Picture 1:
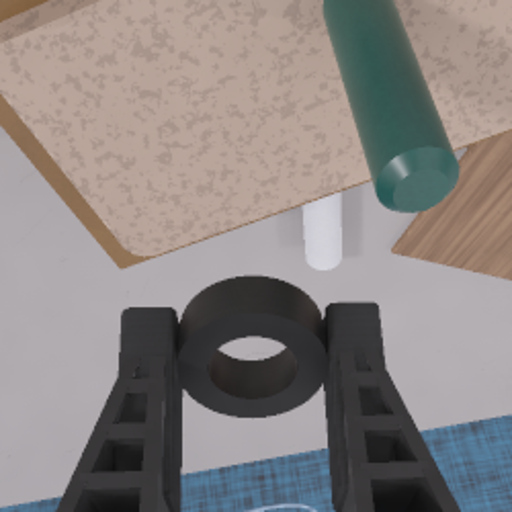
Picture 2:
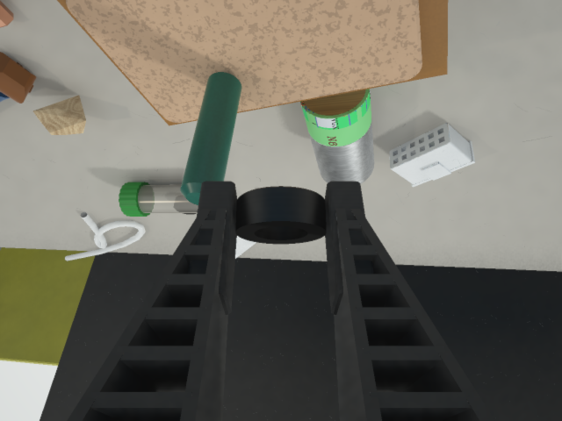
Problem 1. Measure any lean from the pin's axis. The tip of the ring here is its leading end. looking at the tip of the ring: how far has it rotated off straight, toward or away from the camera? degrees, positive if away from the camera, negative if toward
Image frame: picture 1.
+11°
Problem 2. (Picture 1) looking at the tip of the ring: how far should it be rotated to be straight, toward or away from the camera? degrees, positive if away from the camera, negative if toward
-11°
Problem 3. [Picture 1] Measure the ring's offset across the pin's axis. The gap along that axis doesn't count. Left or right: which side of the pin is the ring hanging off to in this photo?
left
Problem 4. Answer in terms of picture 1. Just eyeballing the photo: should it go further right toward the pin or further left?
It should go further right.
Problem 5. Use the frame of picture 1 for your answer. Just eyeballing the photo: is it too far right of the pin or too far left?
It's too far left.
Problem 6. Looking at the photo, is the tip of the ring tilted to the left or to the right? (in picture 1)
To the right.
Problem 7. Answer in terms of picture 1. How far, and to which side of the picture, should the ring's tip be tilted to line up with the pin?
3° to the left
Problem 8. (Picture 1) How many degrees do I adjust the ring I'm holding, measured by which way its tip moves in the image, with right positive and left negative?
-3°
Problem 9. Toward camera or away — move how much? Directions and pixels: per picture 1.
10.7 mm toward the camera.
